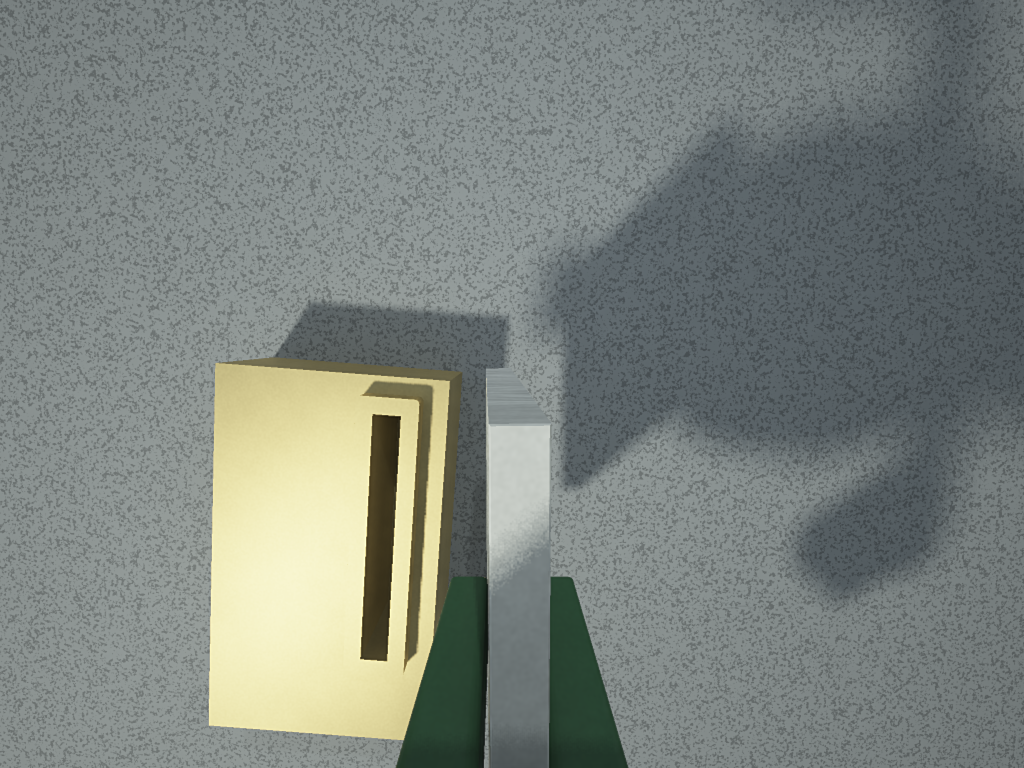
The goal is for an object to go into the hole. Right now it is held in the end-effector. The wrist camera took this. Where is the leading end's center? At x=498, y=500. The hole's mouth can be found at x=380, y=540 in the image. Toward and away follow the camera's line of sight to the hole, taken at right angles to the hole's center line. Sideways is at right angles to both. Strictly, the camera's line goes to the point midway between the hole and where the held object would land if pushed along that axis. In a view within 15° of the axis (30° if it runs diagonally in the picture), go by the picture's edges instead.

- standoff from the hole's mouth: 0.0067 m
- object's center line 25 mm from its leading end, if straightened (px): x=494, y=539
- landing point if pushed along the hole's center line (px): x=499, y=492
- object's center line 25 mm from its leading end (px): x=501, y=540
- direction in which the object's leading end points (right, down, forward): [-0.06, -0.10, 0.99]
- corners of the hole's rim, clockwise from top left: x=372, y=414, x=400, y=416, x=387, y=661, x=360, y=659
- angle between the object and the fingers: 30 deg

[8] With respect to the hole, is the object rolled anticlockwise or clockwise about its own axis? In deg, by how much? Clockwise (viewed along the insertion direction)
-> anticlockwise, 4 deg

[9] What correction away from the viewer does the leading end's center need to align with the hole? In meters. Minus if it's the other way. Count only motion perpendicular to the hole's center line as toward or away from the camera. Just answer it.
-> 0.0253

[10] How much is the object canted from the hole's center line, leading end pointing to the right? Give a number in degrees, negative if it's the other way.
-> -3

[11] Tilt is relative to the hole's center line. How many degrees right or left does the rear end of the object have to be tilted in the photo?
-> 3° left.
